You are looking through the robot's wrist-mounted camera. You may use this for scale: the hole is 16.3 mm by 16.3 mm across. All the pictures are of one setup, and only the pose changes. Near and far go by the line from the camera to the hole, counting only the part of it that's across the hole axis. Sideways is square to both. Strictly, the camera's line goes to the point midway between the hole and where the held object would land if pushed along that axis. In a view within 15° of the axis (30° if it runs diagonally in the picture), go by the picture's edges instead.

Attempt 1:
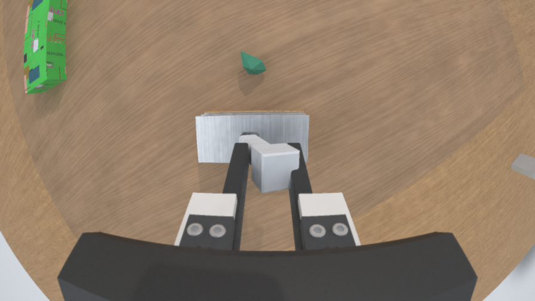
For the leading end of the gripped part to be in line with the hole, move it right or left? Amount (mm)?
0.1 mm left
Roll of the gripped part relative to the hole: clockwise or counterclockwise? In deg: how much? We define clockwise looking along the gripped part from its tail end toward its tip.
0°
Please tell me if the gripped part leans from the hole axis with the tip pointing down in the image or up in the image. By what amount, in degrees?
1° up

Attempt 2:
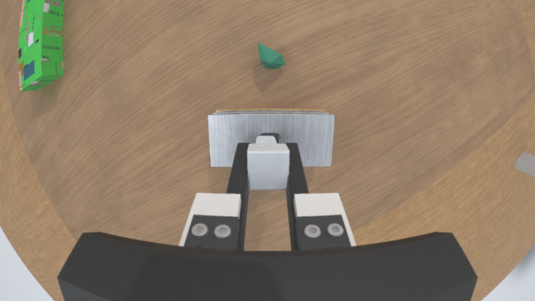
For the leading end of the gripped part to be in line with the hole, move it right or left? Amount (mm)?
3.0 mm right
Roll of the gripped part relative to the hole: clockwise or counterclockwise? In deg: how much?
0°
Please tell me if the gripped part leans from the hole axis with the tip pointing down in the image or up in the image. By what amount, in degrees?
2° down

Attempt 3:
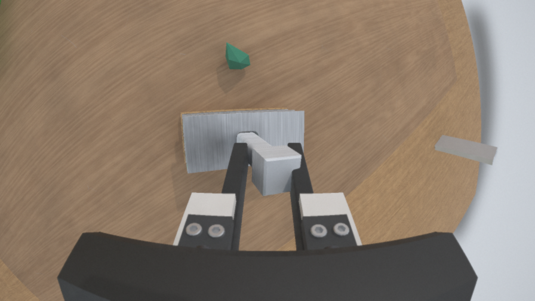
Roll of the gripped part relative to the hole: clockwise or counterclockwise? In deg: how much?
1° clockwise
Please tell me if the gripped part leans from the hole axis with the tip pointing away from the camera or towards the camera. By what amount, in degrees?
3° towards

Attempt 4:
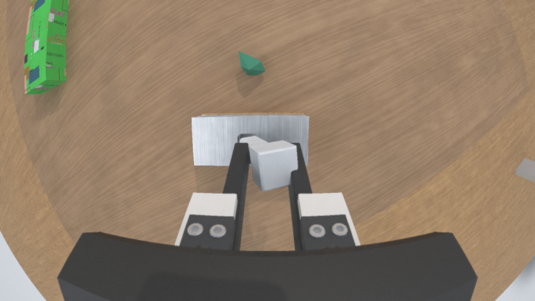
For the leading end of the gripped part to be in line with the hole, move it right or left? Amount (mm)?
2.9 mm left
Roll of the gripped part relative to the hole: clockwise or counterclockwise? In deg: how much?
6° counterclockwise
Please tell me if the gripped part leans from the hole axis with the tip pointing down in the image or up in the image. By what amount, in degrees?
0°

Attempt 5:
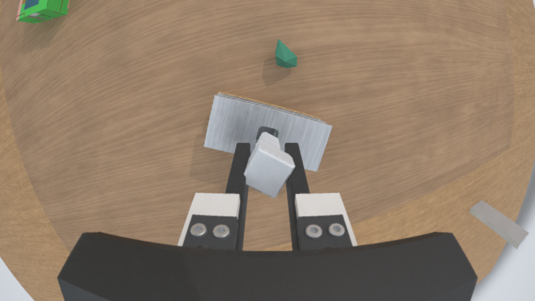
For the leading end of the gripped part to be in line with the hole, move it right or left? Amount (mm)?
1.4 mm right
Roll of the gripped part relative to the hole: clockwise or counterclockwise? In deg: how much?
13° clockwise
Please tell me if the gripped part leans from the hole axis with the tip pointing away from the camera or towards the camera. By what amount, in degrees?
4° away

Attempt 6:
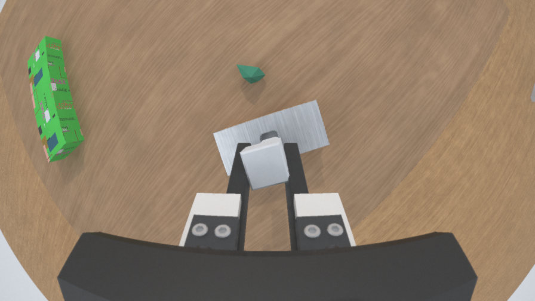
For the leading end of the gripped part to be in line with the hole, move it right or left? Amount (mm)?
2.3 mm left
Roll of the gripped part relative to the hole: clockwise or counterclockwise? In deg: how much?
2° clockwise
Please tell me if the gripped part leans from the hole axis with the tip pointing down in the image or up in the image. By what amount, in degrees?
1° up

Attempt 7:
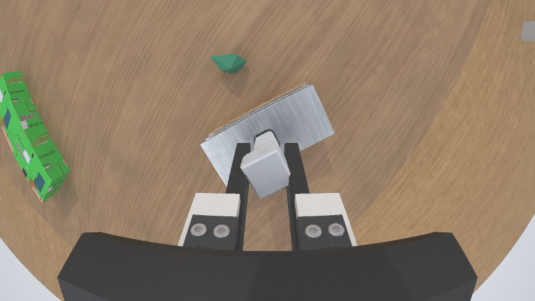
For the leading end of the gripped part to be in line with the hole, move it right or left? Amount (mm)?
0.2 mm left
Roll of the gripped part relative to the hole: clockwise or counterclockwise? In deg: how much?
0°
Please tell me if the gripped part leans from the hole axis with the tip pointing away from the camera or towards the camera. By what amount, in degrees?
0°

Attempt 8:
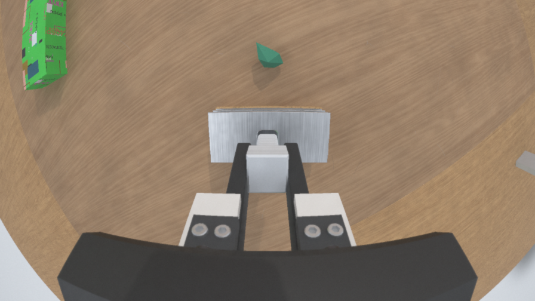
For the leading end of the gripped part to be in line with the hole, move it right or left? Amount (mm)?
0.0 mm
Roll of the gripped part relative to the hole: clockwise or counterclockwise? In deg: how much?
0°
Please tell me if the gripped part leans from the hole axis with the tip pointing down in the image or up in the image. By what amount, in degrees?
0°
